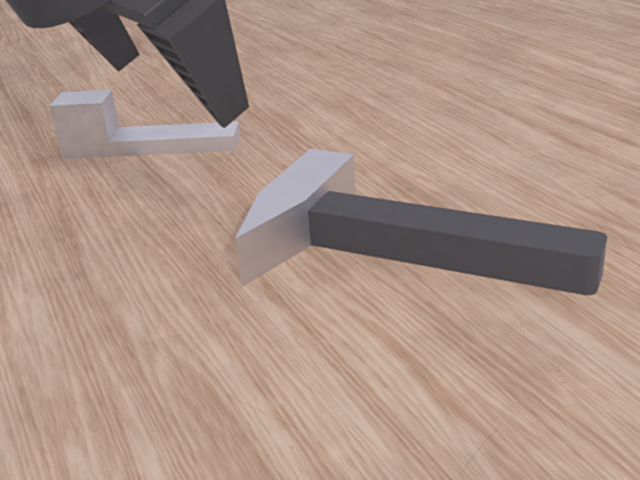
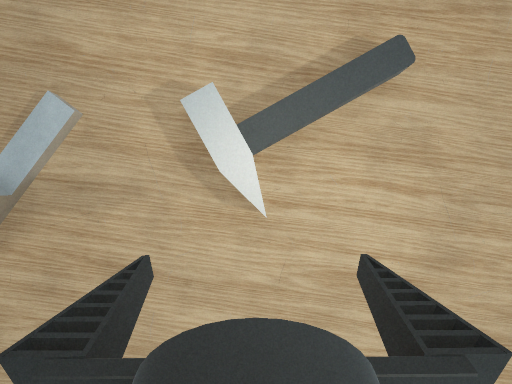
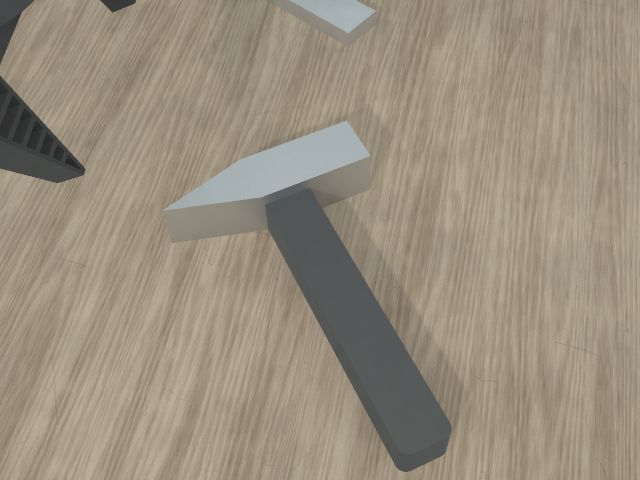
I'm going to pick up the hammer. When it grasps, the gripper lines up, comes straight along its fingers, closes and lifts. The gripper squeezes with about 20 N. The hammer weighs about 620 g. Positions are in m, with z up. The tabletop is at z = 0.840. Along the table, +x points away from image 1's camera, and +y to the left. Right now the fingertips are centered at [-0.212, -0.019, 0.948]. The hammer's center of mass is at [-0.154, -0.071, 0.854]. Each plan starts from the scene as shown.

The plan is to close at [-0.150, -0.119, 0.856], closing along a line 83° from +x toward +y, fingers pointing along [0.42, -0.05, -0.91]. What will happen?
A finger hits the hammer on the way in.

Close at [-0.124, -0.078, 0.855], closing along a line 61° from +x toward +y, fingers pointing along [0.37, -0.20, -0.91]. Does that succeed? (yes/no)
yes

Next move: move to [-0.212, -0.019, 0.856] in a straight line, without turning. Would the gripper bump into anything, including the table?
No

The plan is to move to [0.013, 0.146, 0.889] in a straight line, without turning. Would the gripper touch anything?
No
